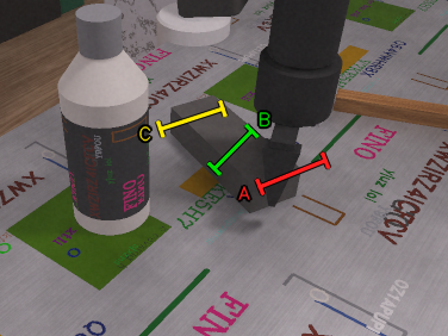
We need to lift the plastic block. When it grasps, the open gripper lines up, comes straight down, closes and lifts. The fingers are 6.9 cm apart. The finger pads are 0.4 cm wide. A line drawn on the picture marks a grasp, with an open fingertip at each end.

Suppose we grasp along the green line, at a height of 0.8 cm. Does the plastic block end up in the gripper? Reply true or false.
false
